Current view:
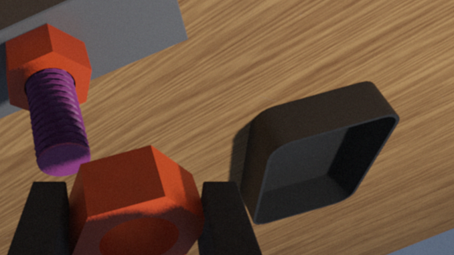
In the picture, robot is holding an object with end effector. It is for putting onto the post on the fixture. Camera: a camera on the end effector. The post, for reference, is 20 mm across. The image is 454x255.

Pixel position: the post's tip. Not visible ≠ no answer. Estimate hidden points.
(64, 161)
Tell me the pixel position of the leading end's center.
(128, 190)
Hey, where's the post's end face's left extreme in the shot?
(39, 167)
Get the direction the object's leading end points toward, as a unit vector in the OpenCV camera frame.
[-0.18, -0.73, 0.66]
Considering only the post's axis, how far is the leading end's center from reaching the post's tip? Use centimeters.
3.09 cm
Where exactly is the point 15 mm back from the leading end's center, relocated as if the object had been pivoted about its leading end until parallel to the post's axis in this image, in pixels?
(141, 238)
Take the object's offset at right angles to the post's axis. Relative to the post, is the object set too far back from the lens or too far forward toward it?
Too far forward toward the lens, 23.3 mm.
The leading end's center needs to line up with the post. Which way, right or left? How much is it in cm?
Left, 1.73 cm
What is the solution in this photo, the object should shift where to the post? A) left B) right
A
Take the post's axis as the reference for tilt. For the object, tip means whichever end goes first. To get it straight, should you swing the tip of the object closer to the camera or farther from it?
closer
